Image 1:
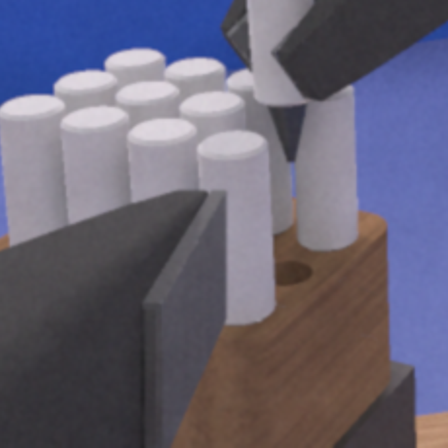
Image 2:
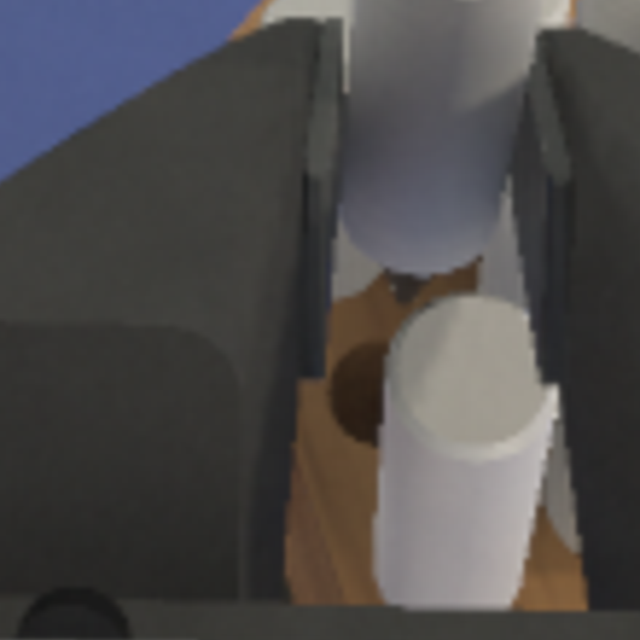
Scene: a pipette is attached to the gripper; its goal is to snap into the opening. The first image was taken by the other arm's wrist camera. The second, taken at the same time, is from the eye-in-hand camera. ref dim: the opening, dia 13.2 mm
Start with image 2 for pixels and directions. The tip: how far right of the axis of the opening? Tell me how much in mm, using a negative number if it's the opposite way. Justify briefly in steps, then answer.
Tip at [404, 295], opening at [382, 391]
Gap along the axis ≈ 29.2 mm
Pushed straight in, it lands at [394, 424]
Its miss has a component of 14.5 px right
Scale that way ≈ 8.45 px/mm
Offset = 14.5 / 8.45 = 1.7 mm
Final answer: +1.7
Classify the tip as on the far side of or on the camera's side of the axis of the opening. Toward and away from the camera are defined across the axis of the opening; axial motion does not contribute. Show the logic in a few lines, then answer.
Image 2: tip at [404, 295], opening at [382, 391]
Image 1: tip at [291, 161], opening at [287, 273]
Let g be the gap along the axis, d the offset away from image 2's camera, and s the offset to the right in image 2
s ≈ 1.7 mm
In image 2 it looks 9.5 mm out along the axis: 0.44 g + 0.9 d - 0.01 s = 9.5
In image 1 it looks 27.5 mm out along the axis: 0.89 g - 0.25 d + 0.39 s = 27.5
Solving: g = 29.1 mm, d = -3.7 mm
Final answer: Camera's side
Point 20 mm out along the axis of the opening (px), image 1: [284, 201]
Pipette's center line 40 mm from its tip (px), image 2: [437, 64]
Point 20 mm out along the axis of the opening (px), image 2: [388, 305]
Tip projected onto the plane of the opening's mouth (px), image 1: [295, 266]
